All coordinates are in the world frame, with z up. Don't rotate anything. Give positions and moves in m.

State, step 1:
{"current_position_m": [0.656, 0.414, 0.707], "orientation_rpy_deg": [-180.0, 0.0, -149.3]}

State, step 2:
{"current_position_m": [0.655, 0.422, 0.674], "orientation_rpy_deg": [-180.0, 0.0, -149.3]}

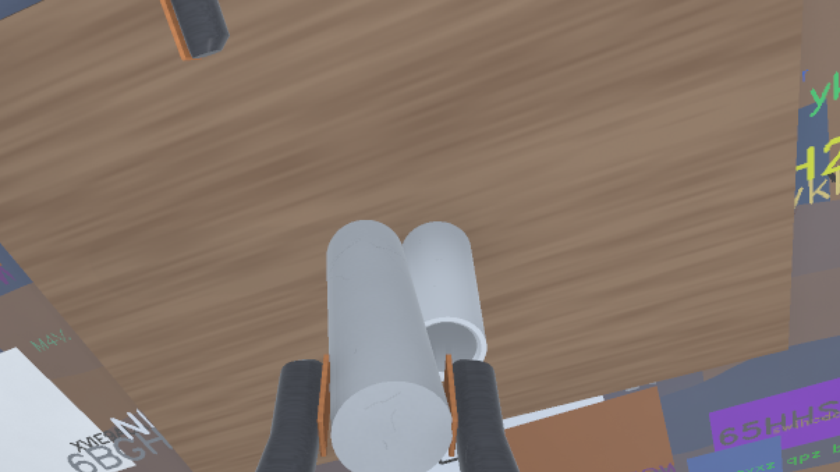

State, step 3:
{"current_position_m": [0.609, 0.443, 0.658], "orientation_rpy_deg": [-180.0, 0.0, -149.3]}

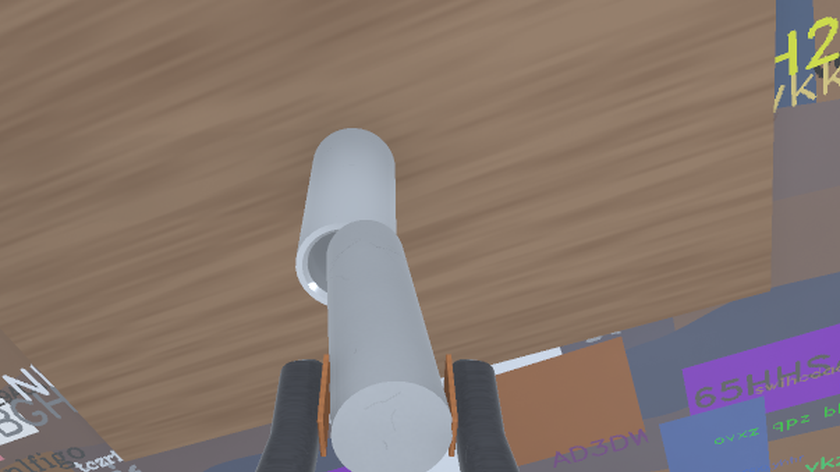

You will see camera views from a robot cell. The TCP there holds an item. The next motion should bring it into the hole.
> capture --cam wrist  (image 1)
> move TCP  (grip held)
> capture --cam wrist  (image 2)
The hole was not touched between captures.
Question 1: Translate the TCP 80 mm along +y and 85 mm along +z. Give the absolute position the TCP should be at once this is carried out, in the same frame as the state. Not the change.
[0.609, 0.523, 0.743]
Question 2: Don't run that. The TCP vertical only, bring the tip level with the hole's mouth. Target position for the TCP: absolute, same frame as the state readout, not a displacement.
[0.609, 0.443, 0.655]
